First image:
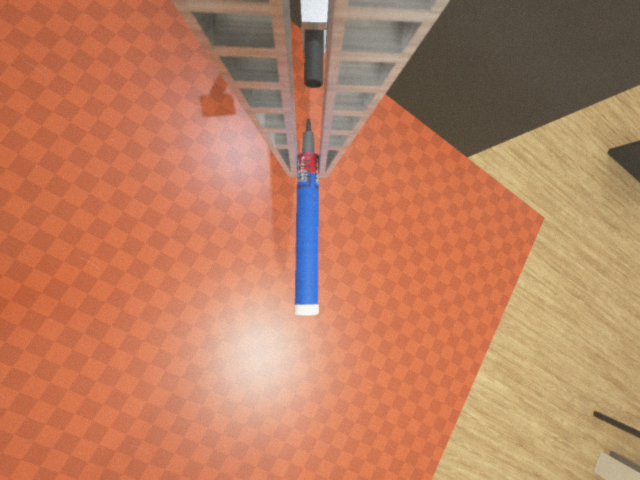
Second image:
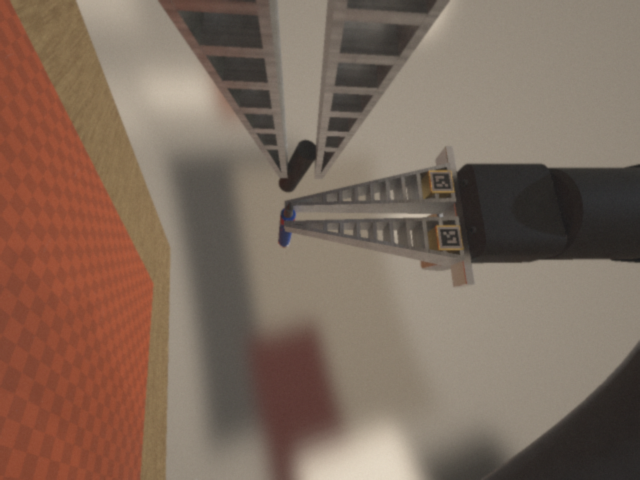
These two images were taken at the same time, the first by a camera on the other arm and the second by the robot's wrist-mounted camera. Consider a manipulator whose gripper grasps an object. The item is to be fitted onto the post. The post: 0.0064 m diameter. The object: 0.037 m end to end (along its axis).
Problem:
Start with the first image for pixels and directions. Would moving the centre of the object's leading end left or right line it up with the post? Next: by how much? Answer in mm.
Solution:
left, 2 mm
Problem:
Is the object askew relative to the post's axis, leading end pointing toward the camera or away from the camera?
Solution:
away
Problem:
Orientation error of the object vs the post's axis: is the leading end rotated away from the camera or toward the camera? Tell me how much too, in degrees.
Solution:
away, 12 deg
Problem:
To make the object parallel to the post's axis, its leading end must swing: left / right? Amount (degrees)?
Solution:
0 deg
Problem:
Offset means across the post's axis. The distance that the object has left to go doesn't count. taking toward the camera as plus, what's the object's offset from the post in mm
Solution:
-3 mm
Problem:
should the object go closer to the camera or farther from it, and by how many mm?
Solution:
closer to the camera, 3 mm
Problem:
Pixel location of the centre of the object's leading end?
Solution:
(313, 84)
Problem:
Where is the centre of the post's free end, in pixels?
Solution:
(308, 119)
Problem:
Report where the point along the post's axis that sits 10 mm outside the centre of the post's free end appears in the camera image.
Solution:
(308, 101)
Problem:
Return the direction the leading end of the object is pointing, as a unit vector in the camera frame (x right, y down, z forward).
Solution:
[-0.02, 1.00, 0.08]
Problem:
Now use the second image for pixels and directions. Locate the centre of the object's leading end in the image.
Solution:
(287, 184)
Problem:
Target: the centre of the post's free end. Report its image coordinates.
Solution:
(289, 203)
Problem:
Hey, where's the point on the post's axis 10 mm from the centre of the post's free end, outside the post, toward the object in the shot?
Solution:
(290, 197)
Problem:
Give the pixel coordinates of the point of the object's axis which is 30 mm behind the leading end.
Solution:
(303, 157)
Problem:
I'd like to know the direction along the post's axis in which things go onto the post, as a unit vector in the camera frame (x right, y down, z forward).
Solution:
[-0.16, 0.26, 0.95]
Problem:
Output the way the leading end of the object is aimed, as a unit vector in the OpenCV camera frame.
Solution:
[-0.36, 0.26, 0.90]
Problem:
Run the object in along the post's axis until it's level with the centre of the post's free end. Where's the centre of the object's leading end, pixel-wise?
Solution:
(285, 199)
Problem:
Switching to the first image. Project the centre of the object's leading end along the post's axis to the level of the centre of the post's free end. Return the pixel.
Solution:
(313, 122)
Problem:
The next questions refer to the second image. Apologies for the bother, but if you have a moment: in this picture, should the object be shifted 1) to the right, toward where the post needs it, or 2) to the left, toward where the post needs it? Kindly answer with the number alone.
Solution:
1
